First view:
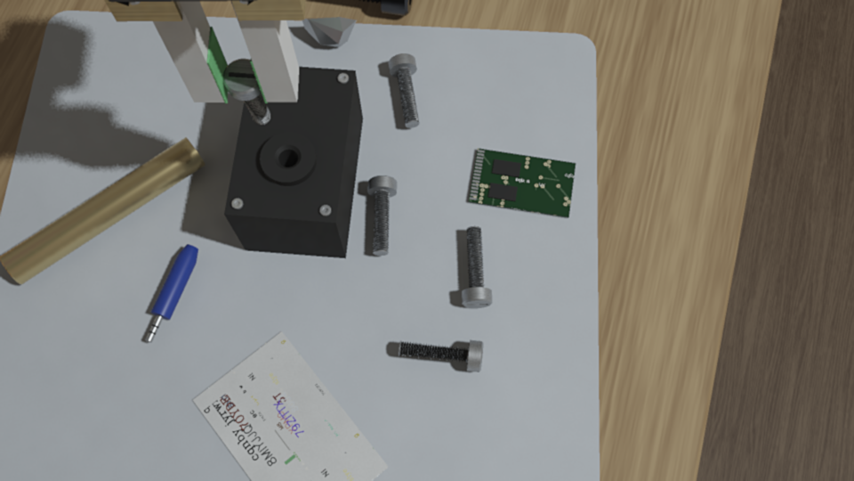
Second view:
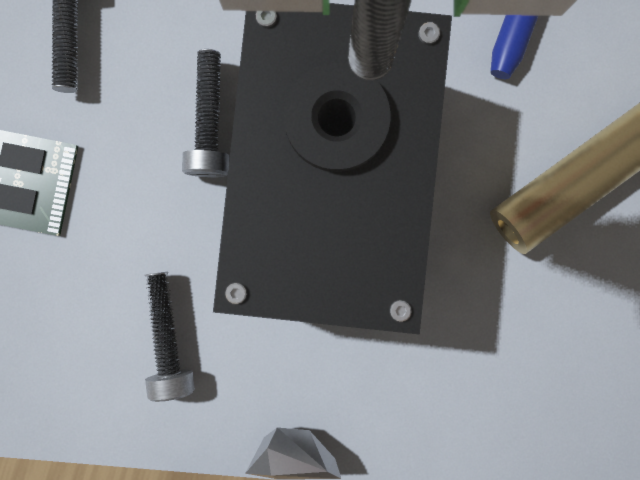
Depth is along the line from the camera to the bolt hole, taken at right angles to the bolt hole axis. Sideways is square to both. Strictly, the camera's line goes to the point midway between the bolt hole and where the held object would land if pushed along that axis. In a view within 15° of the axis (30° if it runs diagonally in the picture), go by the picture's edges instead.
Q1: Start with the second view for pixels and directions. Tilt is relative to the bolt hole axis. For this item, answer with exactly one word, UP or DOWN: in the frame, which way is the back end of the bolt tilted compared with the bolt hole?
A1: UP
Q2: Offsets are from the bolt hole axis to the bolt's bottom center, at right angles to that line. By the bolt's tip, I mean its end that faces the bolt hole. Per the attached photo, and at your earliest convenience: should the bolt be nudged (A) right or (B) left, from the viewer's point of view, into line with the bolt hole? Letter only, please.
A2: B
